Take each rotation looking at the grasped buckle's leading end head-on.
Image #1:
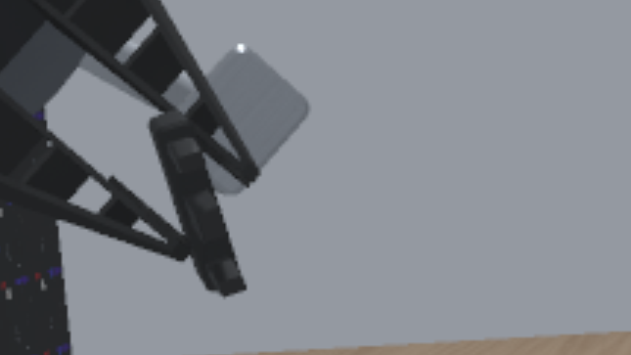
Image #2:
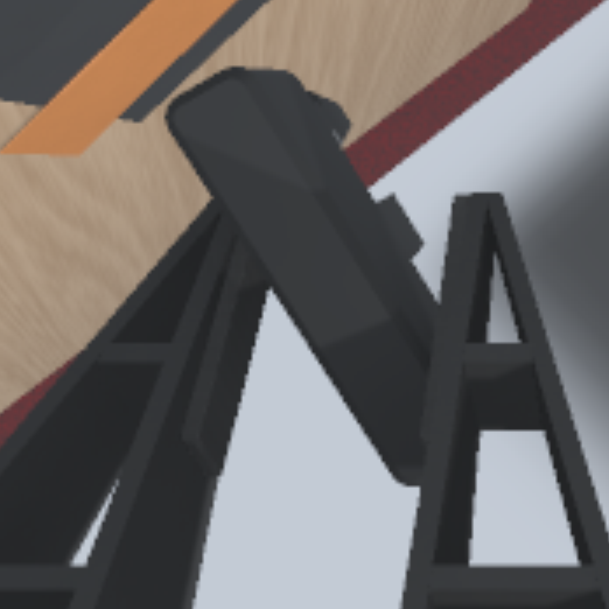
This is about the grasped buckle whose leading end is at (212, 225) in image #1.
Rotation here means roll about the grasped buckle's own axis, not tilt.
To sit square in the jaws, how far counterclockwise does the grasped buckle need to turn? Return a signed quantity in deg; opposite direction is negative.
29.8

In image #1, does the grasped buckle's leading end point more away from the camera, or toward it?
Toward

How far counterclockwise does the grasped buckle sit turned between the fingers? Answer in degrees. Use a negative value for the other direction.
-29.8
